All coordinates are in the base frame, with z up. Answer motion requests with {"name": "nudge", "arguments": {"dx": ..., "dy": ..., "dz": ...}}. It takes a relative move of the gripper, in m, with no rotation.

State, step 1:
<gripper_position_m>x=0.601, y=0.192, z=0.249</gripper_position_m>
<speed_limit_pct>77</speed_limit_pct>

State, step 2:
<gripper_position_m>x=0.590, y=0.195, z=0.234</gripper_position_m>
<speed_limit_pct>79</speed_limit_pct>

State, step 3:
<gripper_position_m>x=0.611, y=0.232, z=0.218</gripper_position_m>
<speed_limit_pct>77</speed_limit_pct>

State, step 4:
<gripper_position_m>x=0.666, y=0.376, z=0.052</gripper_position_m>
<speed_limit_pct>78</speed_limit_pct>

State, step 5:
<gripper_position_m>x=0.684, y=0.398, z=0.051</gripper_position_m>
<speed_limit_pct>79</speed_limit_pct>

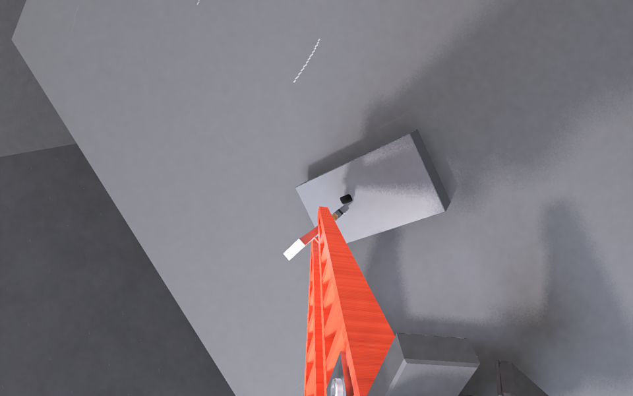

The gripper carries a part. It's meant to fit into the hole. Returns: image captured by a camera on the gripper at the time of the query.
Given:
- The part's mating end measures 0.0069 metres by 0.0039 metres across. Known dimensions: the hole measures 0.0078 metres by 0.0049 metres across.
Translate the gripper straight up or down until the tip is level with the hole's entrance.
{"name": "nudge", "arguments": {"dx": 0.000, "dy": 0.000, "dz": -0.005}}
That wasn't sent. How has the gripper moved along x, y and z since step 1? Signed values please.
x=0.083, y=0.206, z=-0.198
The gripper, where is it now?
x=0.684, y=0.398, z=0.051
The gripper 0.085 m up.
{"name": "nudge", "arguments": {"dx": 0.000, "dy": 0.000, "dz": 0.085}}
